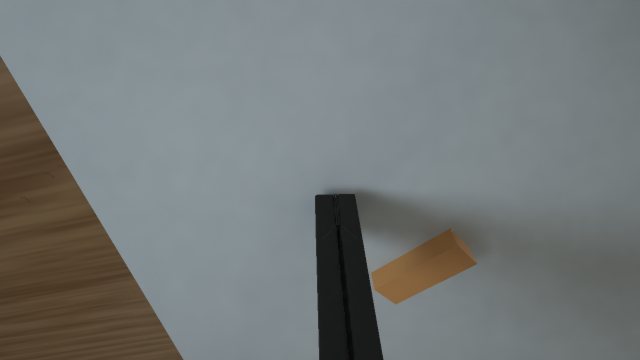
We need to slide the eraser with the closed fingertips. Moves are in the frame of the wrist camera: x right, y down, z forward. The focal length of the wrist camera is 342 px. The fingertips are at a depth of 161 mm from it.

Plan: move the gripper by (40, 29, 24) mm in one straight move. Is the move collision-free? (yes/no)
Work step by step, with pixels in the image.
Path of the gripper's tip: (334, 213) to (407, 262)
Height above the table: 4 mm to 4 mm
After 39 mm, a finger hits the eraser at (403, 273).
Answer: no
